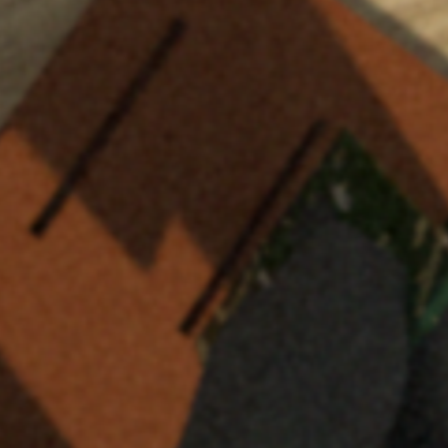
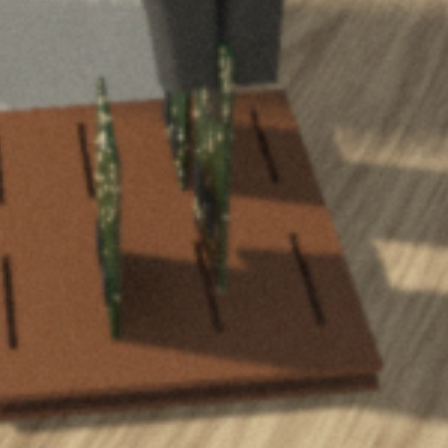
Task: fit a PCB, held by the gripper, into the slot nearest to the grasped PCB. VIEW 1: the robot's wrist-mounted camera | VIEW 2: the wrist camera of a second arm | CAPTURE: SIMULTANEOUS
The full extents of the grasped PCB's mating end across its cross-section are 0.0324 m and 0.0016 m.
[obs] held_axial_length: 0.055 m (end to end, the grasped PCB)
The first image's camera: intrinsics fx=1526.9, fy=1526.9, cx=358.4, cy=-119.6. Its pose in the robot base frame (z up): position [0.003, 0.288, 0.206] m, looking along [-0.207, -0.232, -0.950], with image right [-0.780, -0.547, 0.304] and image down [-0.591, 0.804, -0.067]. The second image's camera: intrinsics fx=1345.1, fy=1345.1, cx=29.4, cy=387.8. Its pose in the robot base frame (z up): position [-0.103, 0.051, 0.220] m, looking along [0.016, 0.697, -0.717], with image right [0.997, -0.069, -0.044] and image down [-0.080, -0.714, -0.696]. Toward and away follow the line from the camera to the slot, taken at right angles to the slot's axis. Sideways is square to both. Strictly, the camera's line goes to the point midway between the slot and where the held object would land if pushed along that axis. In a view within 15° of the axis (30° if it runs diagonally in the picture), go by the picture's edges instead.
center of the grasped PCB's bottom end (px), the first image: (273, 235)
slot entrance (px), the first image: (254, 225)
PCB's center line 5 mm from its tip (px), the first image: (279, 247)
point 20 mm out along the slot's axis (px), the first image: (294, 249)
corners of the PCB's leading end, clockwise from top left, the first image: (343, 125), (353, 132), (203, 345), (193, 339)
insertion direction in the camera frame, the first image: [-0.30, 0.07, 0.95]
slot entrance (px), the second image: (207, 285)
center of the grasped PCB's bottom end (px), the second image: (209, 256)
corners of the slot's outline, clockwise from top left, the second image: (192, 240), (201, 240), (224, 332), (214, 333)
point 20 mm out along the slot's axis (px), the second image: (212, 218)
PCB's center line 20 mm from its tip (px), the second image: (211, 178)
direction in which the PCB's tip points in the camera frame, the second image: [0.05, 0.81, 0.59]
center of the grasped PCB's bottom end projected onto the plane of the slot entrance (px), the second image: (207, 285)
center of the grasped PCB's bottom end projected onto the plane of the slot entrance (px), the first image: (256, 224)

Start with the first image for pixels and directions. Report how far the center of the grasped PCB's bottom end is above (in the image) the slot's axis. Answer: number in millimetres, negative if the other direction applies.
0.1

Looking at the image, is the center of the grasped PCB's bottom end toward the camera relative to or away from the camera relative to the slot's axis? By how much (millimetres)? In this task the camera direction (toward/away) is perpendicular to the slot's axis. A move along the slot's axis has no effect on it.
0.2 mm away

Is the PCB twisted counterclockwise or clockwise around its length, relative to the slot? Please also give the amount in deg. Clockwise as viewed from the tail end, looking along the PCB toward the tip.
1° counterclockwise

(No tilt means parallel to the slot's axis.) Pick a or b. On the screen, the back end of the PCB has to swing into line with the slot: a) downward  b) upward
b

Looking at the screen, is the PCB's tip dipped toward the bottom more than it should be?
No
